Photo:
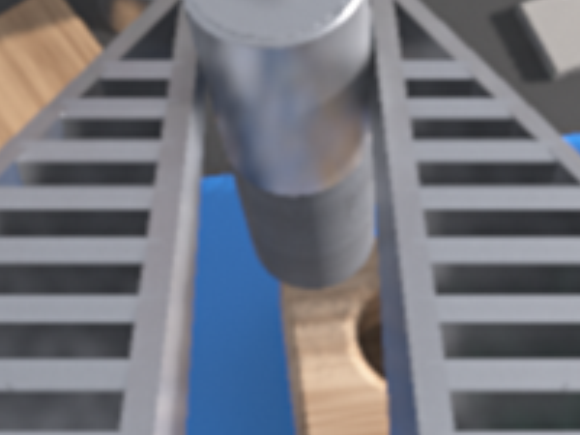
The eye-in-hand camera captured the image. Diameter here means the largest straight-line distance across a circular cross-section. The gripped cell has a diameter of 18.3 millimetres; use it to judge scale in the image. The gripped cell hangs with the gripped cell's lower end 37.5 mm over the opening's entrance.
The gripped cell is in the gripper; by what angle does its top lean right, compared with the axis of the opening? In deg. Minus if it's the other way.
-5
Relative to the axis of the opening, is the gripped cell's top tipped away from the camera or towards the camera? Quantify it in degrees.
2° away
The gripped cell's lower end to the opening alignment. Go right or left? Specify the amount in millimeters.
19.0 mm right
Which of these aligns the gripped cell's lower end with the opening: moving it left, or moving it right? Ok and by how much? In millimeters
19.0 mm right
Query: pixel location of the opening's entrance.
[411, 330]
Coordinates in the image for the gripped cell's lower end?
[312, 231]
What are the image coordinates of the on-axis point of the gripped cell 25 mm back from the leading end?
[301, 155]
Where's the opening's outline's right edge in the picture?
[466, 344]
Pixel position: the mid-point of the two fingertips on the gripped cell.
[287, 16]
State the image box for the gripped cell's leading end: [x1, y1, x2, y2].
[251, 175, 374, 290]
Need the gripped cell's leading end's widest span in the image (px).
123
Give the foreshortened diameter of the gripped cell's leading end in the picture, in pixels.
114
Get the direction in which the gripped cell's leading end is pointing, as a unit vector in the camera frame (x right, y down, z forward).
[0.08, 0.53, 0.85]
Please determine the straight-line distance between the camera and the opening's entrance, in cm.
19.2 cm
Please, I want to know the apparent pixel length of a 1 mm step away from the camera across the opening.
5.6
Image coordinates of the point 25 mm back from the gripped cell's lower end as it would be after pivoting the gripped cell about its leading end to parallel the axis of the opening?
[317, 166]
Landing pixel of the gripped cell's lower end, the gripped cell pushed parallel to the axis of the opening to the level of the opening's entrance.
[308, 300]
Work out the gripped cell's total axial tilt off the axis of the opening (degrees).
6
